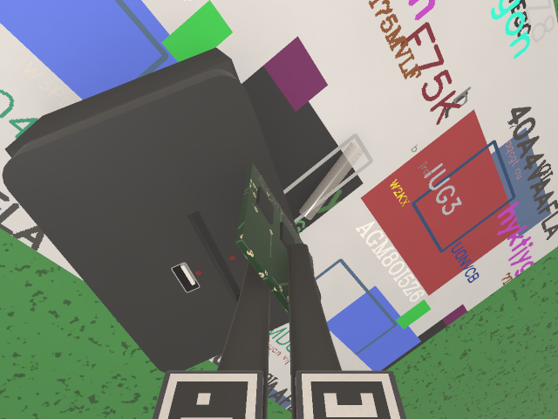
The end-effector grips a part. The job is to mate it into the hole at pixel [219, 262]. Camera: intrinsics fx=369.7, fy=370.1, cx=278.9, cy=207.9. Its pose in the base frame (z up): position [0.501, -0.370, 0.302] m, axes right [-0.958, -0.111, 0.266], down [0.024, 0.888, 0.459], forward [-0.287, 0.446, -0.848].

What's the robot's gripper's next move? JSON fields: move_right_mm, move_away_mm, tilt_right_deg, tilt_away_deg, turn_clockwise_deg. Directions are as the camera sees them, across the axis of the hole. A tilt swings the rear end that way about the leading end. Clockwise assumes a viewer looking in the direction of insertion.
{"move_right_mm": -26.5, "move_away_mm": 12.9, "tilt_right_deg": 16, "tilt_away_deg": 0, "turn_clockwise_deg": 10}
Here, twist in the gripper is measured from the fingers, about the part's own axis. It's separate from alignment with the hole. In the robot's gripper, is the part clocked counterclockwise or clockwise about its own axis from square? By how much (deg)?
Counterclockwise, 28 degrees
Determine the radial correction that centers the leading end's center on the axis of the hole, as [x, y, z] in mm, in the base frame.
[19.9, 21.7, 0.0]
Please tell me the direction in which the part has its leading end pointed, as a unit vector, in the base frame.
[-0.25, -0.10, -0.96]
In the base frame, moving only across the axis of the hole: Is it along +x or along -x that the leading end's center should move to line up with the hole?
+x
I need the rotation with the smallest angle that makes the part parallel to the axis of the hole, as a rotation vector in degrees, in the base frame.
[6, -15, 0]
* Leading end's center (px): (282, 214)
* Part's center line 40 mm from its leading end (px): (284, 303)
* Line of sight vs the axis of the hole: 36 degrees
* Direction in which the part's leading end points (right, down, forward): [0.00, -0.54, 0.84]
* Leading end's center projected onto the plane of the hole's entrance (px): (279, 208)
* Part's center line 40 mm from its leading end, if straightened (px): (327, 290)
